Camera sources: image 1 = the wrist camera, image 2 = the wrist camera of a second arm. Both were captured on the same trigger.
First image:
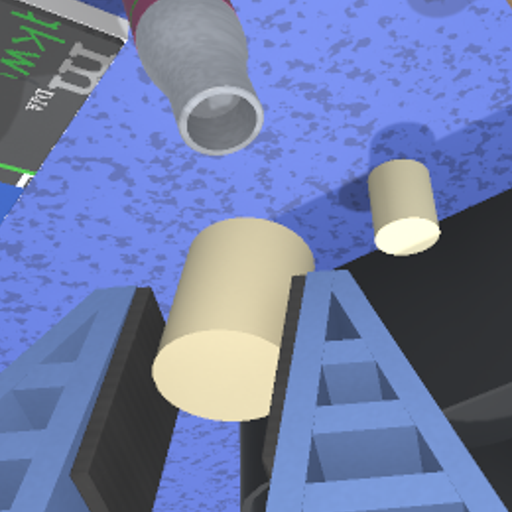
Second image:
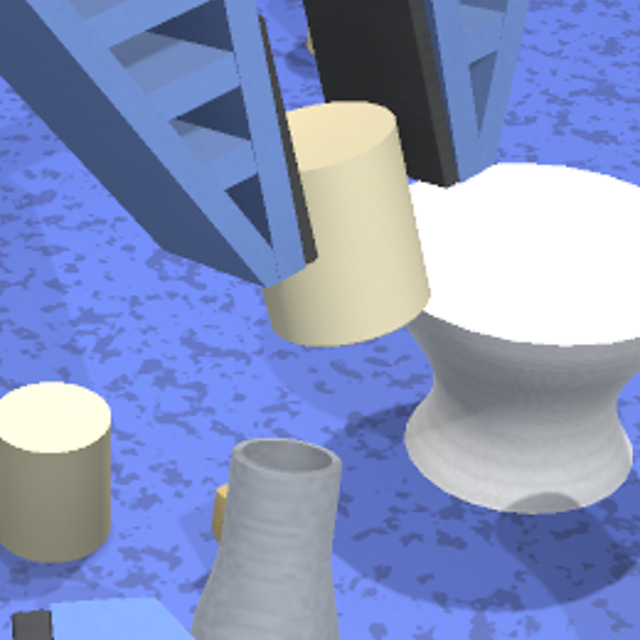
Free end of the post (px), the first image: [222, 122]
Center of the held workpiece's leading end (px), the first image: [252, 262]
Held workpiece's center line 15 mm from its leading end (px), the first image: [233, 345]
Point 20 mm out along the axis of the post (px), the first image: [253, 203]
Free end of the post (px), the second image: [287, 455]
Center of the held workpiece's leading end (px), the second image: [350, 308]
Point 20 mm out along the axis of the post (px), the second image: [308, 284]
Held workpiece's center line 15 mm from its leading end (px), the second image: [322, 181]
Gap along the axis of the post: 2.03 cm
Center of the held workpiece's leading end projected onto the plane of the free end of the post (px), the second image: [327, 487]
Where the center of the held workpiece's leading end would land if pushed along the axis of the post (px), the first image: [222, 177]
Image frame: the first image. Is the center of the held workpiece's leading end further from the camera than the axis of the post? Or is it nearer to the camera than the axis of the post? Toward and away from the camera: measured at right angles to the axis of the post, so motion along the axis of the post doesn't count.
Further
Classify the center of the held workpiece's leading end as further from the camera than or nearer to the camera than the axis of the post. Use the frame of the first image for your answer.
Further
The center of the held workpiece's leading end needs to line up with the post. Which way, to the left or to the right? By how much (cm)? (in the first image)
Right, 0.28 cm
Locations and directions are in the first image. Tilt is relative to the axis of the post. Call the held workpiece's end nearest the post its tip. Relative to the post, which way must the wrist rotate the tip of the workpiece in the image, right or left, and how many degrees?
Left, 21 degrees
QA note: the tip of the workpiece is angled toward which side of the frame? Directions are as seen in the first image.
Right
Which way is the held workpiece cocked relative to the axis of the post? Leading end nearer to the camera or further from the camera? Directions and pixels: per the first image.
Further
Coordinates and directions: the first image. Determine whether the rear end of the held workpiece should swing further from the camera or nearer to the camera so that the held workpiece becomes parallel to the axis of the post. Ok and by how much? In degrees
Further, 4°
